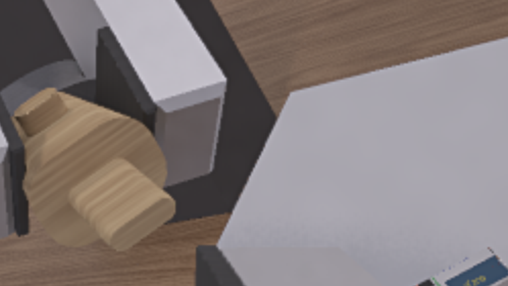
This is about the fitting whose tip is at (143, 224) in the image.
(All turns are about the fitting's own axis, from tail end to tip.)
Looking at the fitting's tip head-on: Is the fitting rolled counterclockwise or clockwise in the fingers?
Counterclockwise

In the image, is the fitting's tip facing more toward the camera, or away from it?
Toward

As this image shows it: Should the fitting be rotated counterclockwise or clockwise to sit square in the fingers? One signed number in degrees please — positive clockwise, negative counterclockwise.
20

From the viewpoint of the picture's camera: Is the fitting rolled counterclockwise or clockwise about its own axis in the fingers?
Counterclockwise
